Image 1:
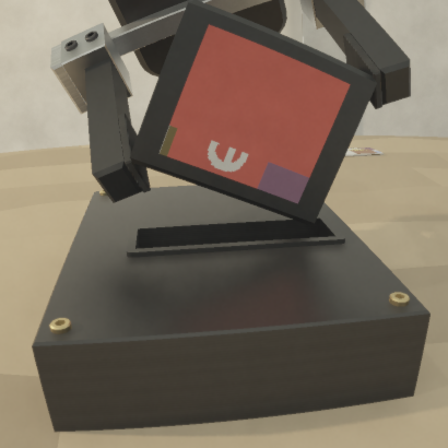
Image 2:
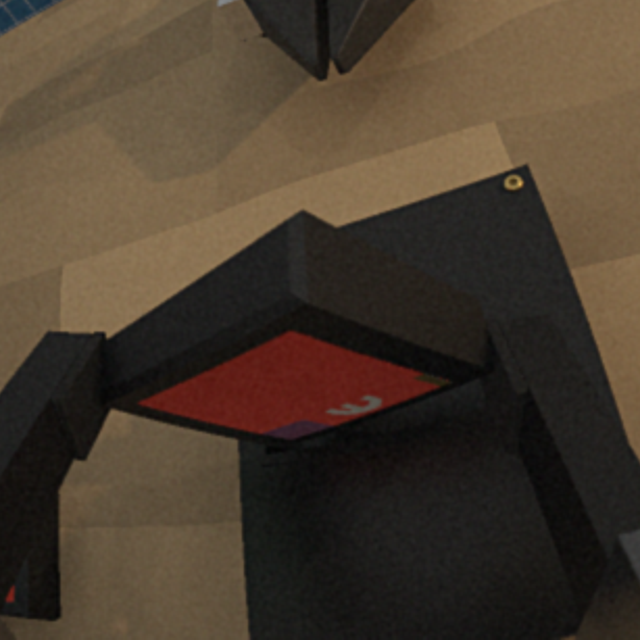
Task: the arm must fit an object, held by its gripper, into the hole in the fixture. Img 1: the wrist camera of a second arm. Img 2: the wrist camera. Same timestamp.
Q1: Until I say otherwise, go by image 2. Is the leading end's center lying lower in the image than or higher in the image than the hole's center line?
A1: Lower
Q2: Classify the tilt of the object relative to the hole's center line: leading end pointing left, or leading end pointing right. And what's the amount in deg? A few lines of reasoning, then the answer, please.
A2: Leading end at (376, 386)
30 mm back along its center line: (256, 351)
If it were straight, that would be at (315, 329)
The difference has a component of 65.1 px left
At about 5.67 px/mm, that's 65.1 / 5.67 = 11.5 mm
Its tail end leans asin(11.5 / 30) = 23° that way, so its leading end points right
Final answer: Right, 23°
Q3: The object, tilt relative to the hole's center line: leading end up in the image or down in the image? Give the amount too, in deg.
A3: Up, 3°
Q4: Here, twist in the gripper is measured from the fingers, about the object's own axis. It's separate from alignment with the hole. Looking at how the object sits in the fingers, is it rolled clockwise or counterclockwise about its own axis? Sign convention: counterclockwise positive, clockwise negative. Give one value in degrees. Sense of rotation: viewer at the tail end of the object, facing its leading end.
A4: 4
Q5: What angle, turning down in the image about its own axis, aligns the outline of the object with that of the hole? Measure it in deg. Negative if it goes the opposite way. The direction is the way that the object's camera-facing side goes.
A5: -1
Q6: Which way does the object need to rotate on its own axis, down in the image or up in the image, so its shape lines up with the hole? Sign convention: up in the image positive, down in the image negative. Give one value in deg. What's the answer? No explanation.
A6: 1
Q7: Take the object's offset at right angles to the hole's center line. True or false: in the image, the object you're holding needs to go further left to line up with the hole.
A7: True
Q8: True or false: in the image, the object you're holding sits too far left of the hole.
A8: False
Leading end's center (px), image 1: (221, 189)
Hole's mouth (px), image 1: (234, 232)
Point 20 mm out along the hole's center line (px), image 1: (233, 164)
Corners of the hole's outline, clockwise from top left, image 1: (137, 228), (320, 218), (336, 236), (135, 248)
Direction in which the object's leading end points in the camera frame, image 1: [-0.37, 0.87, 0.33]
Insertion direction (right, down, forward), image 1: [0.01, 0.91, 0.40]
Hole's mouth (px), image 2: (379, 399)
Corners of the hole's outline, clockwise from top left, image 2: (262, 391), (496, 332), (513, 399), (266, 454)
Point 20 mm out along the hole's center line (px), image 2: (346, 370)
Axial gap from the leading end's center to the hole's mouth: 12.5 mm
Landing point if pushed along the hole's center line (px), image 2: (394, 402)
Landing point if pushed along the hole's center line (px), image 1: (222, 230)
